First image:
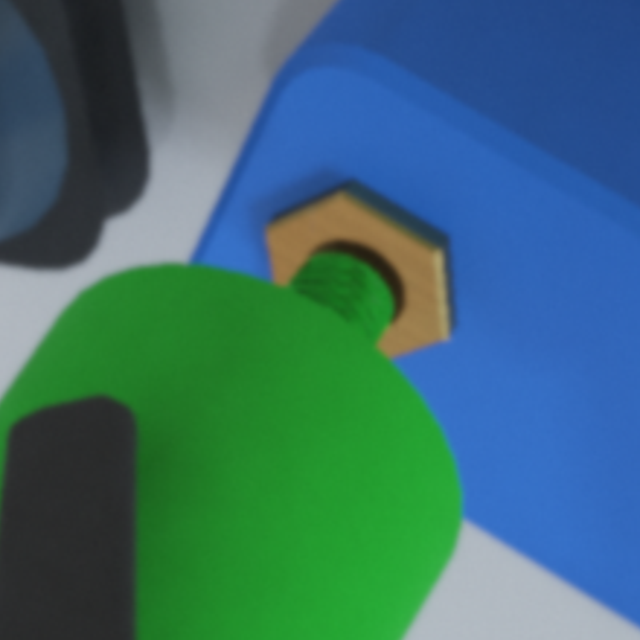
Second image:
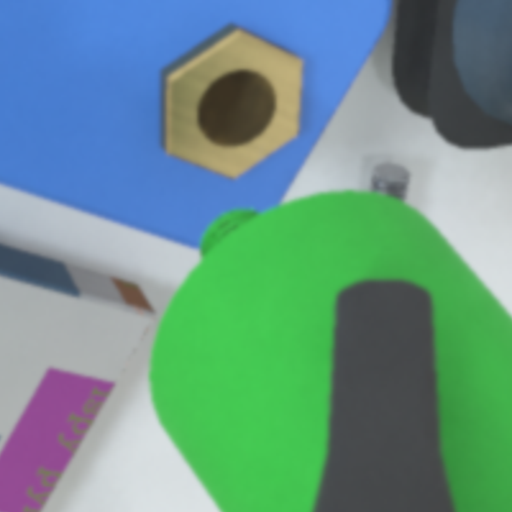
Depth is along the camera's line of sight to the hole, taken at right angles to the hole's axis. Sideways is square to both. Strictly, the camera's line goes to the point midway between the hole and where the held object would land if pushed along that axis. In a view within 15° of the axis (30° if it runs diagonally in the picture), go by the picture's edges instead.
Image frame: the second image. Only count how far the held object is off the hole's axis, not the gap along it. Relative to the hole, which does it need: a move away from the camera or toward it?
toward

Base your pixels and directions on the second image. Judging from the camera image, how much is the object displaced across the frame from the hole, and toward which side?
9 mm toward the left
